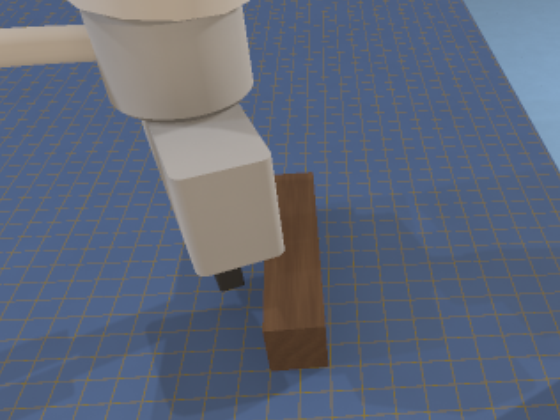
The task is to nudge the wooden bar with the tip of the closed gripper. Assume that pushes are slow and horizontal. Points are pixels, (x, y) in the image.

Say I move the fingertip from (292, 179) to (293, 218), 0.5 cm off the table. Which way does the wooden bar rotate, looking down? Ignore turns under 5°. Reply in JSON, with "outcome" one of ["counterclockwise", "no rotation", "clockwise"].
{"outcome": "no rotation"}
